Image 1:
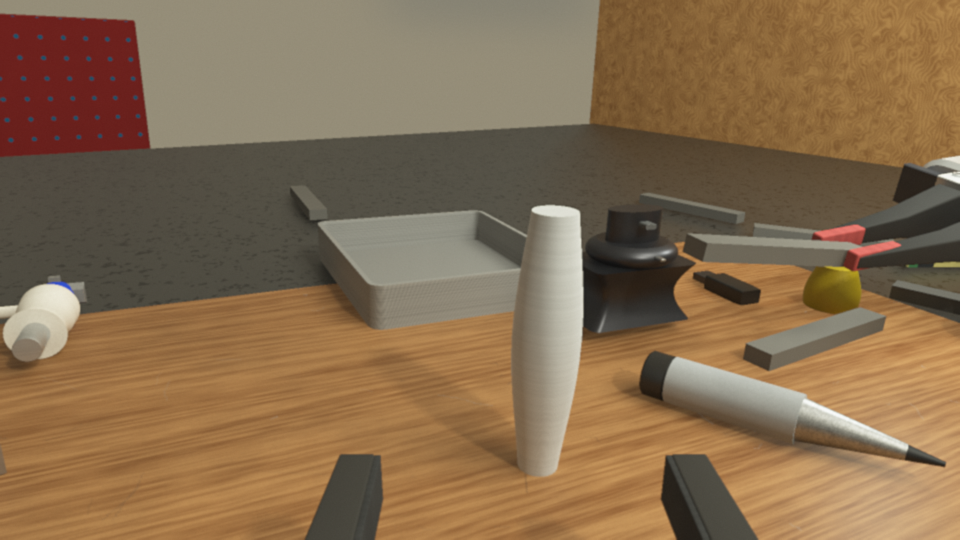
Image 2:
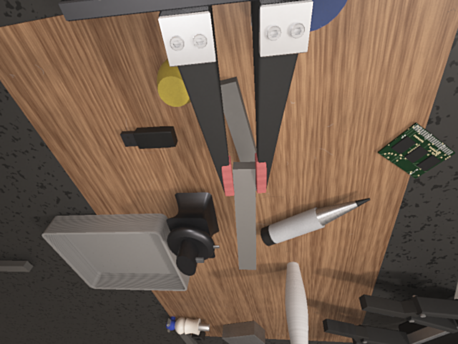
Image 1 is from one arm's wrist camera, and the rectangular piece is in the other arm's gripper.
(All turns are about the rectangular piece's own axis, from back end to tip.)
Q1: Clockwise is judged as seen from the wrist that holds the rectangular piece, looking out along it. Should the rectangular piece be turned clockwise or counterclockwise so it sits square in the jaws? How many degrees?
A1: counterclockwise, 6.1°
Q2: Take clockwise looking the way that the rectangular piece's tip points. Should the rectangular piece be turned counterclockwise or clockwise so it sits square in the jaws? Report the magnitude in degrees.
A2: counterclockwise, 6.1°
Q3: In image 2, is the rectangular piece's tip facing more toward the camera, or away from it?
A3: away
